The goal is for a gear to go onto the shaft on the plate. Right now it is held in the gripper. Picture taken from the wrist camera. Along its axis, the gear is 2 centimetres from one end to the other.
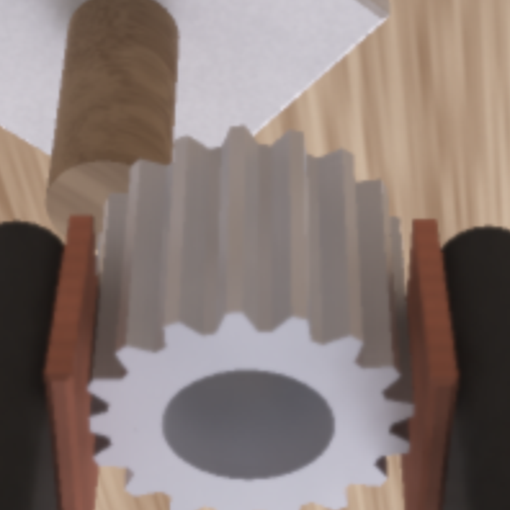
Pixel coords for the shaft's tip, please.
(107, 207)
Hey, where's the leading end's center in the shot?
(250, 240)
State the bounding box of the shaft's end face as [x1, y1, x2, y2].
[45, 161, 169, 250]
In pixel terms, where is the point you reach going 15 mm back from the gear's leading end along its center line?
(249, 373)
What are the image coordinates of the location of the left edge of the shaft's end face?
(45, 203)
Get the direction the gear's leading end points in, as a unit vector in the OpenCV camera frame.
[0.01, -0.74, 0.68]
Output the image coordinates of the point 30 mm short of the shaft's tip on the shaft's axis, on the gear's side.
(82, 470)
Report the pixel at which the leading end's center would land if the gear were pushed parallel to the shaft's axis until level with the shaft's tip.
(251, 169)
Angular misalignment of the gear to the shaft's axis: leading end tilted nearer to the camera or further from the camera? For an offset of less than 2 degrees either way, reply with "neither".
neither
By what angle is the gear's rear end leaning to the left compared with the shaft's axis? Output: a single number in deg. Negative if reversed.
0.0
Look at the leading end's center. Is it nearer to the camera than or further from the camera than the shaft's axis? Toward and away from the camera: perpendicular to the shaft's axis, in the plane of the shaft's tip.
nearer
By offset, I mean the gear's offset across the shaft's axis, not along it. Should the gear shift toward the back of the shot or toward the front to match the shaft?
Toward the back
